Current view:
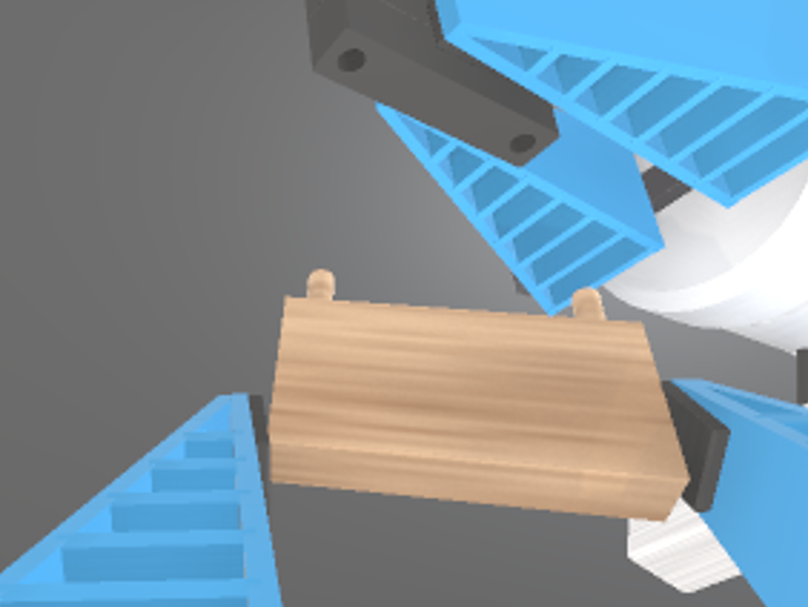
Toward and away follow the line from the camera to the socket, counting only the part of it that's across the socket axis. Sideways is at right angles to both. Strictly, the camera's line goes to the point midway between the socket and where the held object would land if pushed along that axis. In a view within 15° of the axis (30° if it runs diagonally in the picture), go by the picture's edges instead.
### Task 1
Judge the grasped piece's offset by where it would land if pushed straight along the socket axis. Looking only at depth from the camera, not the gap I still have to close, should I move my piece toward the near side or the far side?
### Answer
Toward the far side.

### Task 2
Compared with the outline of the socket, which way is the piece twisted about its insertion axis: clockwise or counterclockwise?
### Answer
It's twisted counterclockwise.

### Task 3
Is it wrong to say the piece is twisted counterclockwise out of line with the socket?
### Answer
No

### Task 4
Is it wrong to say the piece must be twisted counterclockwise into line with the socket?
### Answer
Yes

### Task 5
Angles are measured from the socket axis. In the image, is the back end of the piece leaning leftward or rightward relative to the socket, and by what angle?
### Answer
Leftward, 3°

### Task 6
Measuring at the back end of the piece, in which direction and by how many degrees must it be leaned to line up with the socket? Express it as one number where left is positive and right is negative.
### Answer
-3°

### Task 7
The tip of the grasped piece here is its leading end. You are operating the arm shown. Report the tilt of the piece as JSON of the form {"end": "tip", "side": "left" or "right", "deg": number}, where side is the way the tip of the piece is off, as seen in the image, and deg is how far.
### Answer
{"end": "tip", "side": "right", "deg": 3}

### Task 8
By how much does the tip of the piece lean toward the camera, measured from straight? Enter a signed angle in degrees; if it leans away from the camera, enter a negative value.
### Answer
-20°

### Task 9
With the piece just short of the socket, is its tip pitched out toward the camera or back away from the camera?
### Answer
Back away from the camera

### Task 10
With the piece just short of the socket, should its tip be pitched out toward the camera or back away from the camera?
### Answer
Out toward the camera

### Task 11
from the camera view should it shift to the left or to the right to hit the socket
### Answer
to the right
